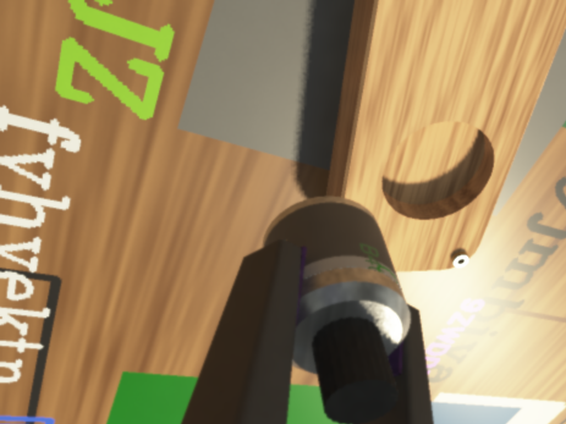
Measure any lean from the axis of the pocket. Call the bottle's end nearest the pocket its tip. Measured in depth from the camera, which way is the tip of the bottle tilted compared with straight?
Away from the camera

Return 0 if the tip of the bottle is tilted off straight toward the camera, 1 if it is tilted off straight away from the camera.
1

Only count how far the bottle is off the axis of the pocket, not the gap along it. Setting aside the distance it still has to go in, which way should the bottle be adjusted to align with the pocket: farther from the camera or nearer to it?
Farther

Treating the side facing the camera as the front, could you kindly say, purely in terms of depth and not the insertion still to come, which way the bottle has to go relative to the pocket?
Toward the back

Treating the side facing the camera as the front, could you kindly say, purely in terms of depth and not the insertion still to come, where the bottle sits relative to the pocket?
In front of it

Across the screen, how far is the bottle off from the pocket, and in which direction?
28.6 mm to the left

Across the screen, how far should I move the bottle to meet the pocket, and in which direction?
28.6 mm to the right

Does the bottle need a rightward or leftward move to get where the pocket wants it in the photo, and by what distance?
Rightward, 28.6 mm
